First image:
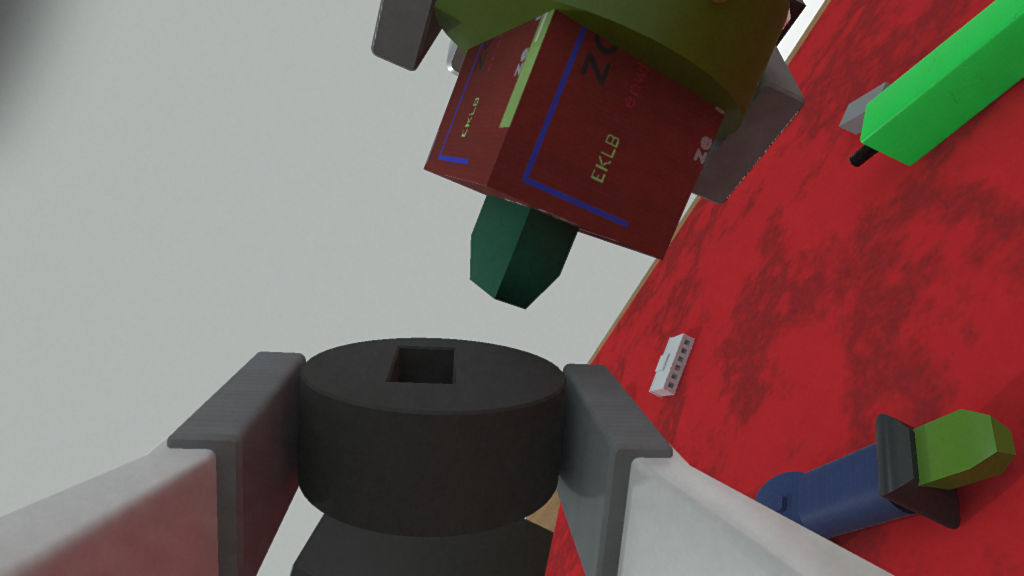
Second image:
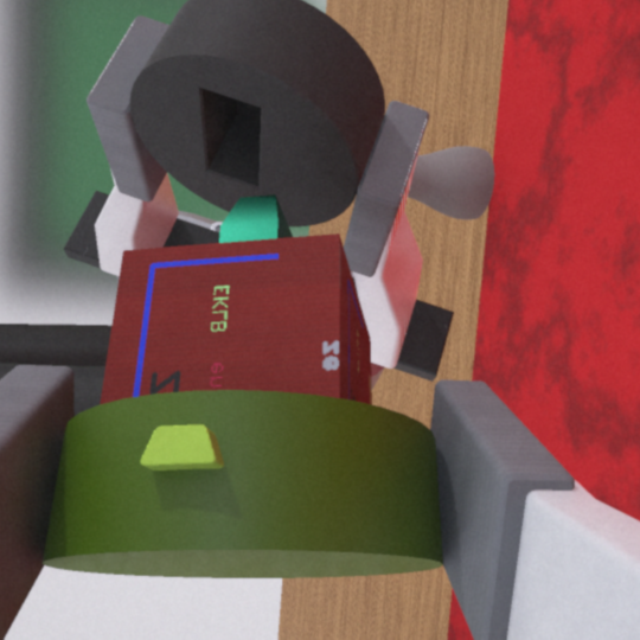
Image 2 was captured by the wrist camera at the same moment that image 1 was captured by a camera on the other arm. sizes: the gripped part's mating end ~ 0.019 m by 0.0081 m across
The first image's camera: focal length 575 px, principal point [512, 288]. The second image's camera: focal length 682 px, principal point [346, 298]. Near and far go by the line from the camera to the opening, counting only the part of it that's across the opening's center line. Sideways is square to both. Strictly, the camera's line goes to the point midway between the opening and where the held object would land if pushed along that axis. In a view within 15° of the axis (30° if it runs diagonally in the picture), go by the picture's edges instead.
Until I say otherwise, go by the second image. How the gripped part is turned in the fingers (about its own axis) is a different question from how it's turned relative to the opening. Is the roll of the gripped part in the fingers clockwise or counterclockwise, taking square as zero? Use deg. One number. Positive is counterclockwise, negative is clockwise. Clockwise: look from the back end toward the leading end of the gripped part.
15.5
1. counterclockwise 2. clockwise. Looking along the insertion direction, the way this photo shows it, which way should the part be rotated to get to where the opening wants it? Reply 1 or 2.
2
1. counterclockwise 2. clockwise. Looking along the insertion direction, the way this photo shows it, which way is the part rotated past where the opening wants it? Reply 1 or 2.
1
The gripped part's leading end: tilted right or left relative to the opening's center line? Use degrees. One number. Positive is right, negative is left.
-17.4
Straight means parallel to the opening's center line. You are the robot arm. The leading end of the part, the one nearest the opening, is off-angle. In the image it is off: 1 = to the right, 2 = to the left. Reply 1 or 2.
2
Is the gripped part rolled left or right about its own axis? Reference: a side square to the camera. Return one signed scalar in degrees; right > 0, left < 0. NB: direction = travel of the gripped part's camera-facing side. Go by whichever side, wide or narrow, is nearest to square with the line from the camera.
-15.5
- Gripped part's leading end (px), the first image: [496, 293]
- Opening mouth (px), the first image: [425, 362]
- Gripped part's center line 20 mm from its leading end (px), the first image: [544, 172]
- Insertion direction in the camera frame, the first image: [-0.07, 0.99, 0.13]
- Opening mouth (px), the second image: [231, 142]
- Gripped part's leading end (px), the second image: [268, 218]
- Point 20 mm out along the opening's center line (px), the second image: [182, 242]
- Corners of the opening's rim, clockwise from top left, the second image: [201, 89], [260, 109], [258, 188], [207, 171]
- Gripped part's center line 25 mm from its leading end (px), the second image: [260, 373]
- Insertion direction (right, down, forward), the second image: [0.29, -0.84, 0.45]
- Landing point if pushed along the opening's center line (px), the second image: [292, 162]
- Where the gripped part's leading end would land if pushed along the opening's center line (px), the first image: [491, 365]
